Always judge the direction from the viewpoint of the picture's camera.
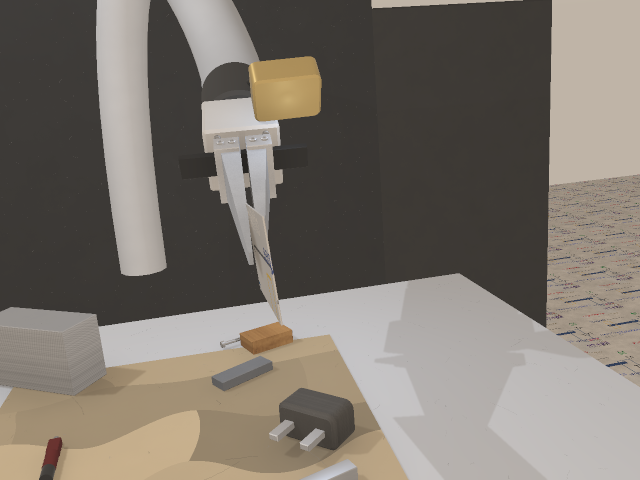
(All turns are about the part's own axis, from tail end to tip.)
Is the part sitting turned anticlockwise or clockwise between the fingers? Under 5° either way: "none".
none
